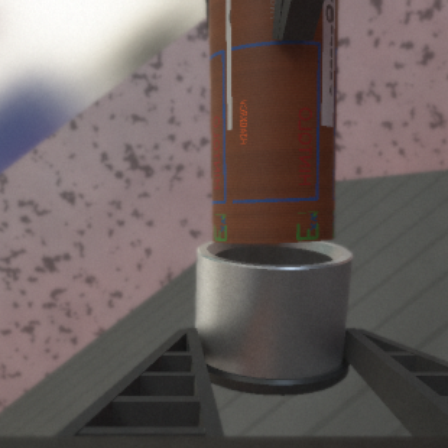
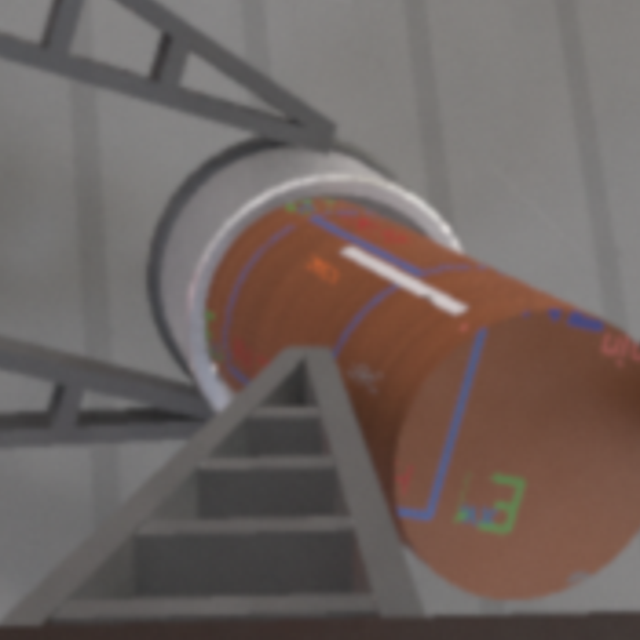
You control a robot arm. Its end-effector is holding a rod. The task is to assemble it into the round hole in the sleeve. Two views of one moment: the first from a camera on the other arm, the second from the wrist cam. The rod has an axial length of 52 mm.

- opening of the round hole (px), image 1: [273, 249]
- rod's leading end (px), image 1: [272, 239]
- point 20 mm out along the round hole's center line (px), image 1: [280, 151]
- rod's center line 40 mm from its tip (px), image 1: [272, 31]
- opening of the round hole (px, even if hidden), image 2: [332, 321]
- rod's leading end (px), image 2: [313, 311]
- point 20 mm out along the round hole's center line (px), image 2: [375, 368]
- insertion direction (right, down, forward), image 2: [-0.15, -0.26, 0.95]
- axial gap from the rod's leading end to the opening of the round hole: 3 mm
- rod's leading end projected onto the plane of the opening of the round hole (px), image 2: [308, 305]
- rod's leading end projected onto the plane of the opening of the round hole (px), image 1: [271, 253]

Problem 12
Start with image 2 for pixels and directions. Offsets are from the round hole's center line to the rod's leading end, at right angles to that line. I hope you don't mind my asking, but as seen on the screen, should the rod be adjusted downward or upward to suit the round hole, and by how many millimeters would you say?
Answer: Downward, 2 mm

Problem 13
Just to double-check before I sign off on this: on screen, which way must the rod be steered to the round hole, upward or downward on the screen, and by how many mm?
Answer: Downward, 2 mm

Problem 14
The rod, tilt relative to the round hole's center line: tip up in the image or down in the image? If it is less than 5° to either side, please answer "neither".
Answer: neither

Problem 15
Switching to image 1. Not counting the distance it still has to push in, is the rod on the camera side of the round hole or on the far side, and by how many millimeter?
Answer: On the camera side, 3 mm.
